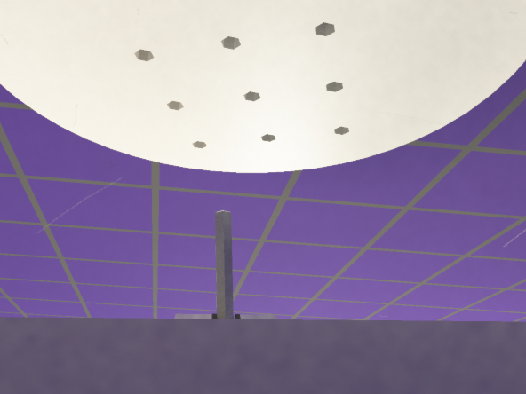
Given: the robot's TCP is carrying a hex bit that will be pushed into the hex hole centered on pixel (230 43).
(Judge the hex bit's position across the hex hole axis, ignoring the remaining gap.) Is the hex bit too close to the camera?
No.

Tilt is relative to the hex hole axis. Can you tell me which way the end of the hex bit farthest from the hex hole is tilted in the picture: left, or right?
Right

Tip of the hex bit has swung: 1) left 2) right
1

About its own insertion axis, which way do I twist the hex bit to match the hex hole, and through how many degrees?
Counterclockwise, through 16.9 degrees.

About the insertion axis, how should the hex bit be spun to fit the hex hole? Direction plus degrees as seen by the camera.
CCW 16.9°

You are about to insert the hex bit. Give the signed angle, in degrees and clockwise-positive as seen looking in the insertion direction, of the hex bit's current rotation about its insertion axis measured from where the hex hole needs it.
+16.9°
